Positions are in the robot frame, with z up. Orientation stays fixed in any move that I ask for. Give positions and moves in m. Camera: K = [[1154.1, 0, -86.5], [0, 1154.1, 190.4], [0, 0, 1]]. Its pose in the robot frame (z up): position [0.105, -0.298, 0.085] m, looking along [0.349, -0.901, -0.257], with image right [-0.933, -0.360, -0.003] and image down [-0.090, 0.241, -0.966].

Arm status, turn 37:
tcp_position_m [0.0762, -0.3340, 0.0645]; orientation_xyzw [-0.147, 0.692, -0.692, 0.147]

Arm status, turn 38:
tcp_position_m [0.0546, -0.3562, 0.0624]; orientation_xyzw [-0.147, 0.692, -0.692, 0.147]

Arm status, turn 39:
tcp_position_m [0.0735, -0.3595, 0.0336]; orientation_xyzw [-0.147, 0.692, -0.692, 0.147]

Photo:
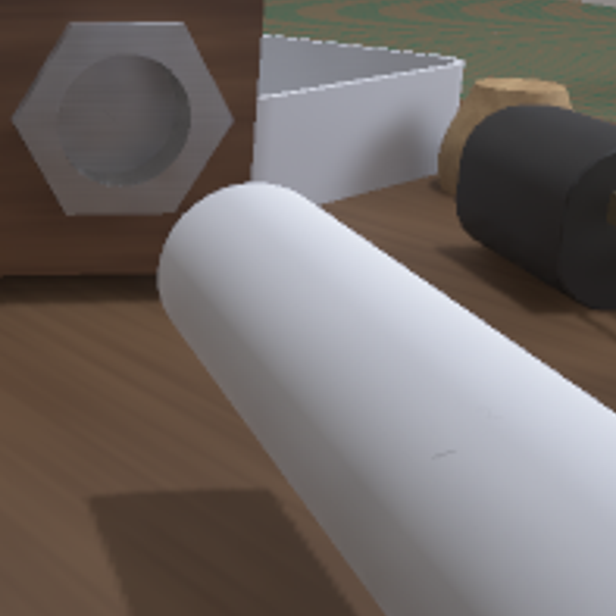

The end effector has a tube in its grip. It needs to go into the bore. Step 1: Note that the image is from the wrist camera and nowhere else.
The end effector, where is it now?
[0.0735, -0.3595, 0.0336]

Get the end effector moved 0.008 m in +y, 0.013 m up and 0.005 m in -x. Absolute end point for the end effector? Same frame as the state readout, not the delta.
[0.0685, -0.3515, 0.0466]

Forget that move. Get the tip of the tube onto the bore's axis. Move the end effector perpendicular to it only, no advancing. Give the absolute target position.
[0.0738, -0.3594, 0.0395]
